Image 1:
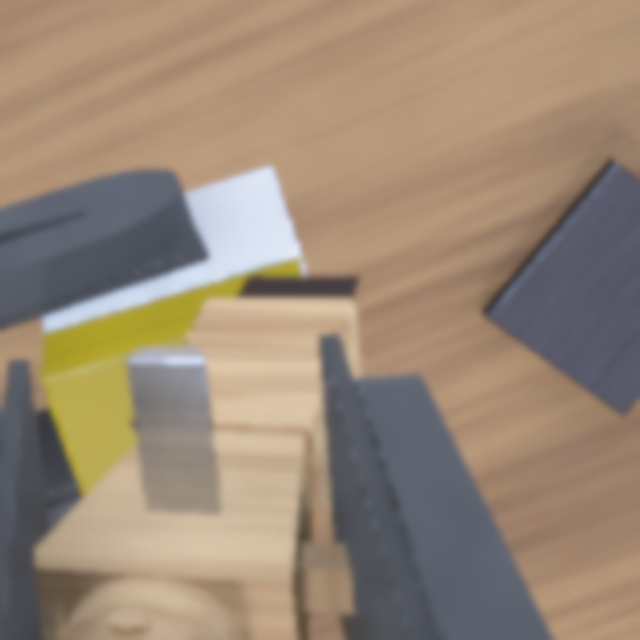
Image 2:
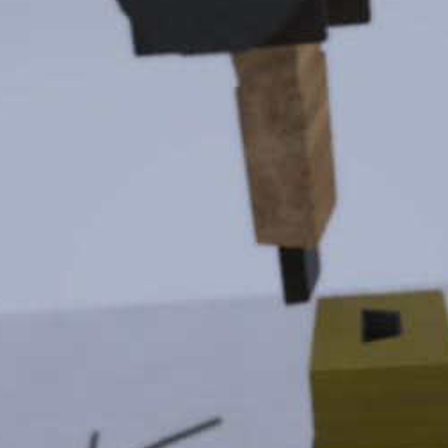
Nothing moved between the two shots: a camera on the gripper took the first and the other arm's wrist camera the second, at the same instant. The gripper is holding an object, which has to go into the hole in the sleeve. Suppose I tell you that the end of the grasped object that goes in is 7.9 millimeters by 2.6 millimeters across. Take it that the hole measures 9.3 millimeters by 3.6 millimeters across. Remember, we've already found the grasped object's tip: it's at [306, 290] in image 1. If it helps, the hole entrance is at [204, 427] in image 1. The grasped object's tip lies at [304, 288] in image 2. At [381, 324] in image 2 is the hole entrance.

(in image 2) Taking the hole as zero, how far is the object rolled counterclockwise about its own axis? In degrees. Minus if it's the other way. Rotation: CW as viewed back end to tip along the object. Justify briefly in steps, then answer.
Across its tip, its midline runs from [294, 287] to [314, 289]
Matched to the hole, that would run from [294, 289] to [315, 287]
So it's rolled about 12° clockwise
Answer: -12

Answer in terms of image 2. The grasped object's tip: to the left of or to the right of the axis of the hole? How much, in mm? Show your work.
Tip at [304, 288], hole at [381, 324]
Gap along the axis ≈ 1.0 mm
Pushed straight in, it lands at [305, 297]
Its miss has a component of 73.3 px left
Scale that way ≈ 9.33 px/mm
Offset = 73.3 / 9.33 = 7.9 mm
Answer: Left, 7.9 mm

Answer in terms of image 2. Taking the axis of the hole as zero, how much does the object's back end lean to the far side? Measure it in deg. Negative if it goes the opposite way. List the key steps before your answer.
If it were straight, the object would be seen about 71° from end-on
It's seen about 56° from end-on
Its back end leans 71 - 56 = 15° to the near side, so its tip points to the far side
Answer: -15

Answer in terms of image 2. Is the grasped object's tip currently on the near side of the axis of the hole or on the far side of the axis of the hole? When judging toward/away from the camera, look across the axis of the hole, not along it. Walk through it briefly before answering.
Image 2: tip at [304, 288], hole at [381, 324]
Image 1: tip at [306, 290], hole at [204, 427]
Let g be the gap along the axis, d the offset away from image 2's camera, and s the offset to the right in image 2
s ≈ -7.9 mm
In image 2 it looks 4.5 mm out along the axis: 0.93 g + 0.36 d + 0.02 s = 4.5
In image 1 it looks 8.2 mm across the axis (right is positive): 0.97 d + 0.23 s = 8.2
Solving: g = 1.0 mm, d = 10.3 mm
Answer: Far side
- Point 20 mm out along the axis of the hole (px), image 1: [220, 559]
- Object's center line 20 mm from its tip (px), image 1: [251, 426]
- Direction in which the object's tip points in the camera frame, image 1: [0.35, -0.36, 0.86]
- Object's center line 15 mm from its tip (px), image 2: [291, 170]
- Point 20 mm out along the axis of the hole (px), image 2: [369, 128]
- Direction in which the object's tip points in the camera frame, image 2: [0.12, 0.80, 0.59]
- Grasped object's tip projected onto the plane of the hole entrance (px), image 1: [304, 285]
